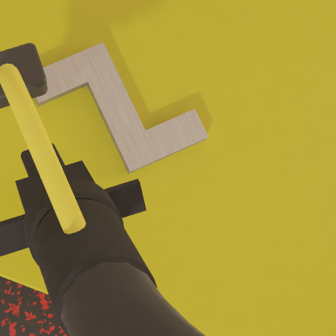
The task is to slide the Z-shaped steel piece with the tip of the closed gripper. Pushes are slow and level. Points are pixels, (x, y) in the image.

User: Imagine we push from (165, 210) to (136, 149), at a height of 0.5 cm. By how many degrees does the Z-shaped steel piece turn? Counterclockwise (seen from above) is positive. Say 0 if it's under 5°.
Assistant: 0

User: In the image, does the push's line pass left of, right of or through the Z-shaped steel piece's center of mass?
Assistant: Through it

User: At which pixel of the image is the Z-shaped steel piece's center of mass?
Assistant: (115, 107)
